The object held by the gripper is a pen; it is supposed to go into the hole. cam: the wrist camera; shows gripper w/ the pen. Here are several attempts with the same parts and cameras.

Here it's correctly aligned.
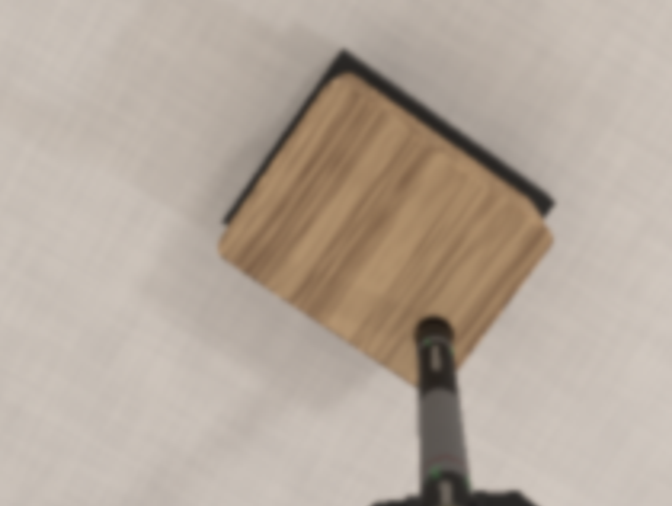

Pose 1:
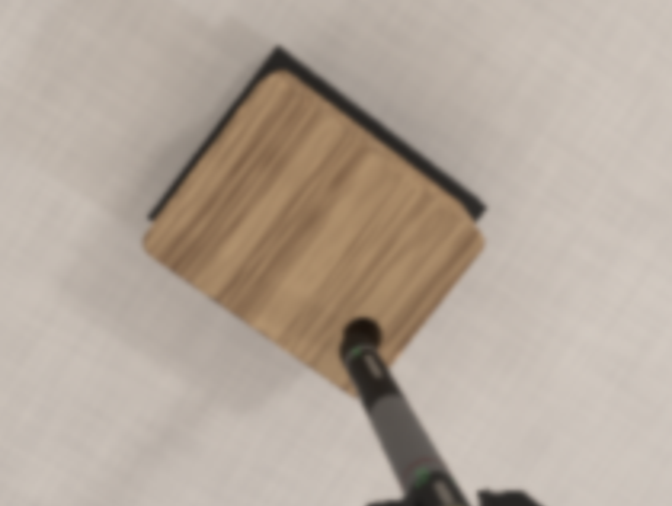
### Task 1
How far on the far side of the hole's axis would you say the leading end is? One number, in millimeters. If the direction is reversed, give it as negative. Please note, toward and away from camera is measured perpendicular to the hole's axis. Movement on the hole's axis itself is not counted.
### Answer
+1.8
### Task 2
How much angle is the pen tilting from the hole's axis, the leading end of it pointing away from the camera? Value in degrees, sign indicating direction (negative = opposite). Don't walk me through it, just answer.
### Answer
+0.4
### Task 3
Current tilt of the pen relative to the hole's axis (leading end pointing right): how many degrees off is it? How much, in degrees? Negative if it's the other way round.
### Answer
-8.6
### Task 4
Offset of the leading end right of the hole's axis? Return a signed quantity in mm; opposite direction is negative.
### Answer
-1.8
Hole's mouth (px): (362, 336)
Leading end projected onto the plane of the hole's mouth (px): (355, 344)
